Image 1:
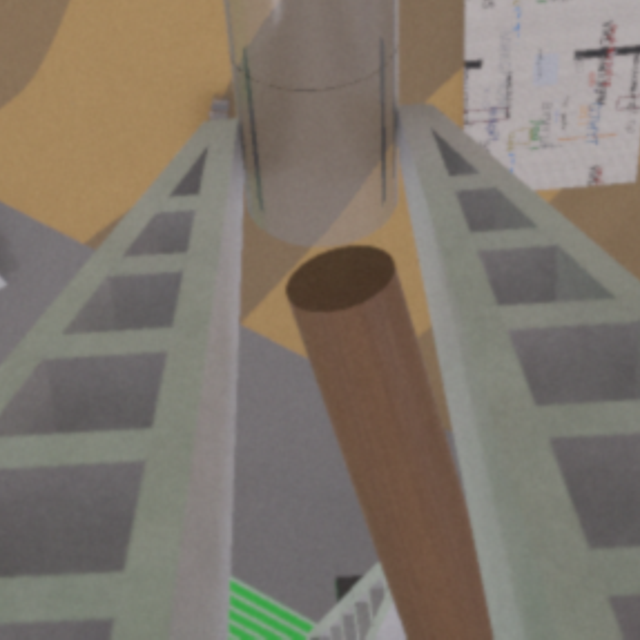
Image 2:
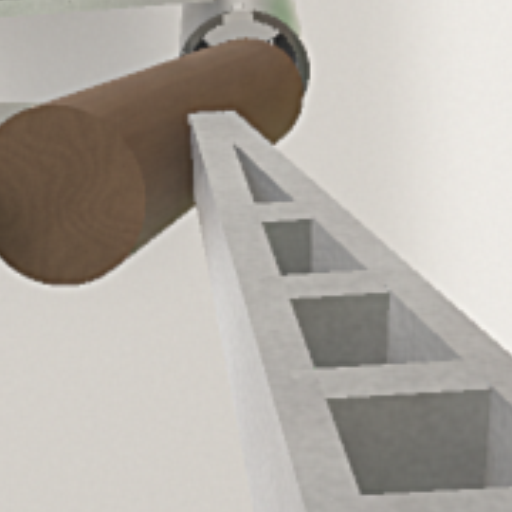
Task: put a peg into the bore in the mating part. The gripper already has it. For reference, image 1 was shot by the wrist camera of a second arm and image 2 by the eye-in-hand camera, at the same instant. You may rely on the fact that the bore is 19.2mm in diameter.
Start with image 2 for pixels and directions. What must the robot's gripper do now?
Tilt the peg's back end 12° right and 13° away from the camera, pivoting on its leading end. Shift the peg 2.2 mm away from the camera. Then push it straight in.
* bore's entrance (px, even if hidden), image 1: [321, 194]
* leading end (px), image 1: [339, 277]
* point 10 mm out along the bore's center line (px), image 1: [324, 242]
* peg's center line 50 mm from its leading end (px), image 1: [413, 505]
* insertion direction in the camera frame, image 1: [-0.09, -0.80, -0.59]
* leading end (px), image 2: [246, 94]
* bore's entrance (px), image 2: [243, 73]
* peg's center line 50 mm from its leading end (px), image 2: [165, 137]
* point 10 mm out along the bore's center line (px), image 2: [244, 91]
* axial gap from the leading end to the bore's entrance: 18.2 mm
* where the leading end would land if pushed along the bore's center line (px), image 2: [244, 61]
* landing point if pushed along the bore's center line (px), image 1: [335, 191]
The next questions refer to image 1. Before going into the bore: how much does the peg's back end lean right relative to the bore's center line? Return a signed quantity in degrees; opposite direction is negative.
+13
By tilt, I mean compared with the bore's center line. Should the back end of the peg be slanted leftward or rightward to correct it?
It should be slanted leftward.
